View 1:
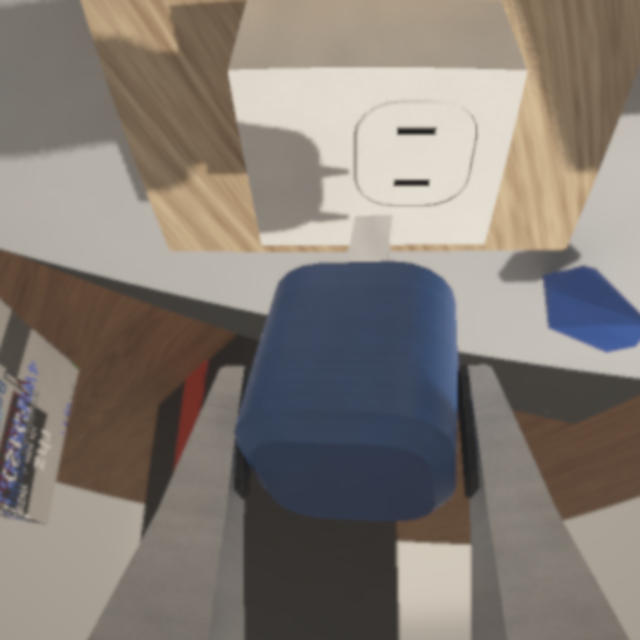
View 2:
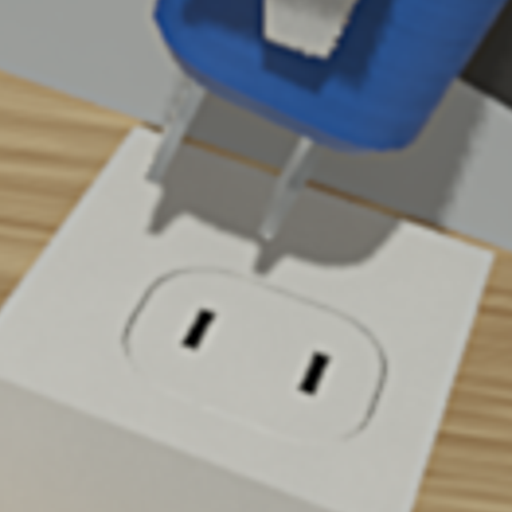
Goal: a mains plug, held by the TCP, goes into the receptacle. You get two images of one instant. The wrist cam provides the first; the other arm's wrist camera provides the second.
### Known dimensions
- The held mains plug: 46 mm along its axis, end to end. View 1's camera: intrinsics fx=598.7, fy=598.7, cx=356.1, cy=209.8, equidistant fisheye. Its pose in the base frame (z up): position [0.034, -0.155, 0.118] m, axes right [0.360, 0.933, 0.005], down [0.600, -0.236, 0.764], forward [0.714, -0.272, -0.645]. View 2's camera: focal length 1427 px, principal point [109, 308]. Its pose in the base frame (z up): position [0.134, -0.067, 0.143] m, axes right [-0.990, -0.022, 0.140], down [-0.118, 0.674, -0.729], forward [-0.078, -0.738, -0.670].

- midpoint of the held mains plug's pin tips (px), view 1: [378, 245]
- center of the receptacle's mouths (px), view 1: [414, 158]
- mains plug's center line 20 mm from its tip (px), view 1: [367, 333]
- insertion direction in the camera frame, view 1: [-0.01, -0.76, 0.64]
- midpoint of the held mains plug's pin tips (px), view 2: [211, 195]
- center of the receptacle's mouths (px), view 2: [256, 350]
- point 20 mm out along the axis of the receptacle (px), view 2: [300, 198]
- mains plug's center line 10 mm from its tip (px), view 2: [253, 118]
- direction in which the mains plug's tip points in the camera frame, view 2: [-0.37, 0.71, 0.60]
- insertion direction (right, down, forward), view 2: [-0.14, 0.73, 0.67]
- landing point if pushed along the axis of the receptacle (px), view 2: [190, 283]
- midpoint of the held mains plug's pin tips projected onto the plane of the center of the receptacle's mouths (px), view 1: [377, 194]

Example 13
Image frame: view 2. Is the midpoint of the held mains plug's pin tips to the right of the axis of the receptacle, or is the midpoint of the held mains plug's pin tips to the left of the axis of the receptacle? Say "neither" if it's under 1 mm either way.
left

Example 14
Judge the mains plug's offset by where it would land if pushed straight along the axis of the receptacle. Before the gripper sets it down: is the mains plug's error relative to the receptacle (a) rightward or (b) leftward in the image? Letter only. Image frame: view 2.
b

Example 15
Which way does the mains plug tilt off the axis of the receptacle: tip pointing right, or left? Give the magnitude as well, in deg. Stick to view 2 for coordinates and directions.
13° left

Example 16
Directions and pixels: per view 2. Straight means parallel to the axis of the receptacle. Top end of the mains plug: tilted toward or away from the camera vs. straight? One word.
away

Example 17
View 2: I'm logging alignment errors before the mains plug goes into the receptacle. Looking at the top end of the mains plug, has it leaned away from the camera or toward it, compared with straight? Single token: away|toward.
away

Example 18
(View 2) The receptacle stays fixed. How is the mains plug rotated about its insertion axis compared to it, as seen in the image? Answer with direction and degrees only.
counterclockwise 9 degrees

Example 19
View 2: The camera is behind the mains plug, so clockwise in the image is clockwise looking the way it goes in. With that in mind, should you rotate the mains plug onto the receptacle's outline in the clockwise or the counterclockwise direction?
Rotate it in the clockwise direction.

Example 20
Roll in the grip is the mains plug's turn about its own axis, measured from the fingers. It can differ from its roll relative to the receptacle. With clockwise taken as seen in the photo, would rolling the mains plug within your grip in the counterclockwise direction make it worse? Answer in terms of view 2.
Yes

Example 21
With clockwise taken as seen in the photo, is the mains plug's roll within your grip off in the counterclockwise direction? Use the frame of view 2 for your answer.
Yes

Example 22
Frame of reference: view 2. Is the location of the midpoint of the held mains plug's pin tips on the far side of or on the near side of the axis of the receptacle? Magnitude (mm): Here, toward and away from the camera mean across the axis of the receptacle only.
7.7 mm to the far side

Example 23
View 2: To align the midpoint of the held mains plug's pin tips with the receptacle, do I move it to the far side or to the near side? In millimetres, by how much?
7.7 mm to the near side

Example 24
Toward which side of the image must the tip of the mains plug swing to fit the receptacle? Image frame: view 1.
Left
